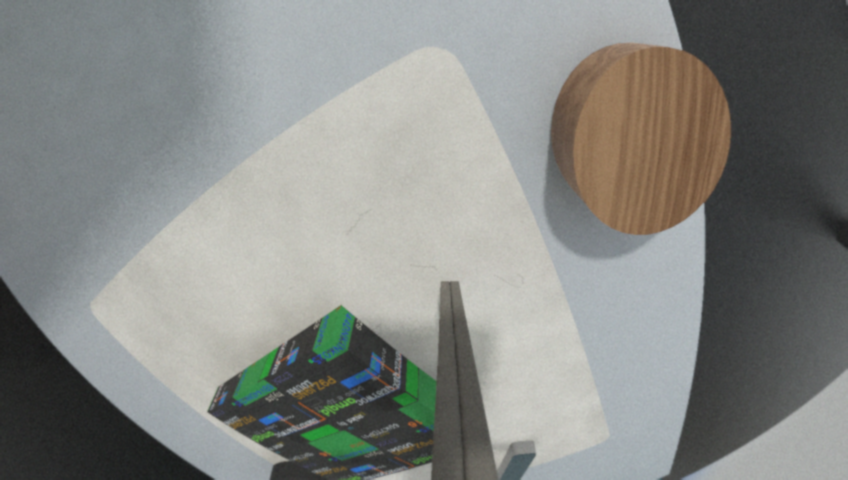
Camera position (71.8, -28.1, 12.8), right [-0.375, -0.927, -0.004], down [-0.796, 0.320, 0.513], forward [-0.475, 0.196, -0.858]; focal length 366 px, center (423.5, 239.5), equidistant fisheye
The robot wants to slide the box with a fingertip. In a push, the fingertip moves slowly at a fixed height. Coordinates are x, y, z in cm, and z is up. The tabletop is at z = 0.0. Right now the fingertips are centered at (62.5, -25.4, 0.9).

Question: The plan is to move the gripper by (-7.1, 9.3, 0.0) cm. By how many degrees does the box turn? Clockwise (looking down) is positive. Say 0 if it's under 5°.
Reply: 0

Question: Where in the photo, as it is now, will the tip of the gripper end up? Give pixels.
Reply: (343, 415)

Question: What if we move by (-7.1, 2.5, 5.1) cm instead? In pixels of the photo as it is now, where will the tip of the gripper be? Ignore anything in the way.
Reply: (453, 479)
